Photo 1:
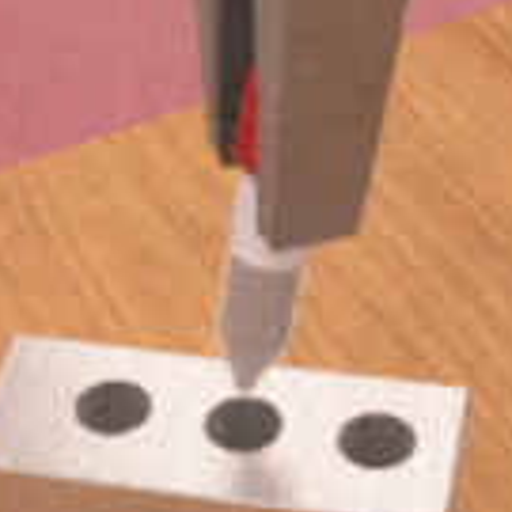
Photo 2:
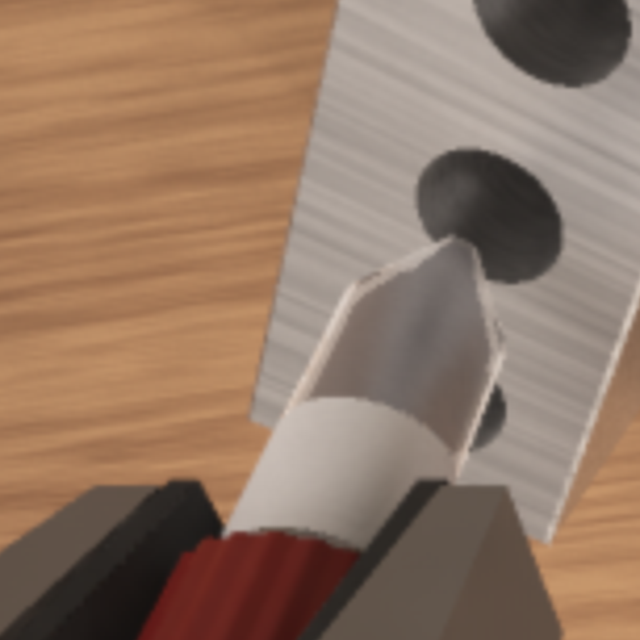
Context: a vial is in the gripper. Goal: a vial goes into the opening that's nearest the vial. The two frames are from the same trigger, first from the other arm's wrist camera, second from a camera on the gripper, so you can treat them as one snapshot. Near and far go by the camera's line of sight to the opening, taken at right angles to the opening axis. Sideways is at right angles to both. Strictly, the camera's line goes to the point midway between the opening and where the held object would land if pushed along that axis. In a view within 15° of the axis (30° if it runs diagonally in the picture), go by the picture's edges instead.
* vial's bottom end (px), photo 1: x=242, y=390
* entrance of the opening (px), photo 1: x=243, y=424
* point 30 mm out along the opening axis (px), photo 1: x=239, y=291
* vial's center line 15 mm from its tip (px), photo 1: x=256, y=316
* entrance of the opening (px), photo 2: x=490, y=218
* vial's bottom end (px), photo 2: x=459, y=251
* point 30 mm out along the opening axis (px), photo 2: x=339, y=361
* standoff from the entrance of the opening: 8 mm
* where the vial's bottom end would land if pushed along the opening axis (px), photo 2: x=493, y=219
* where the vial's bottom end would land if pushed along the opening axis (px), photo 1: x=243, y=423

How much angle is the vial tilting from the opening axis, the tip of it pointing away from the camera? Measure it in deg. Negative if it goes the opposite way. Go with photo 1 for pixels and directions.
-8

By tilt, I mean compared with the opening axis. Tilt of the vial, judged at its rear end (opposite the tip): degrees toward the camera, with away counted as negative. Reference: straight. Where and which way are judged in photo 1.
-8°

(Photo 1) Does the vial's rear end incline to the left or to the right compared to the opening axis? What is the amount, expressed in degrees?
10° right

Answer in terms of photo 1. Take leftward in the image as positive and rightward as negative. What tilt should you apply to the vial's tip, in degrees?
-10°

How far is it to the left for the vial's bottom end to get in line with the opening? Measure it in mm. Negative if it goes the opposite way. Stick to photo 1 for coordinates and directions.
0

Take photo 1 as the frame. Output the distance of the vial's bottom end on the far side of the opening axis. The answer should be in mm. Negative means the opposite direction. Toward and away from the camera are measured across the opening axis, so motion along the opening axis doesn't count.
0
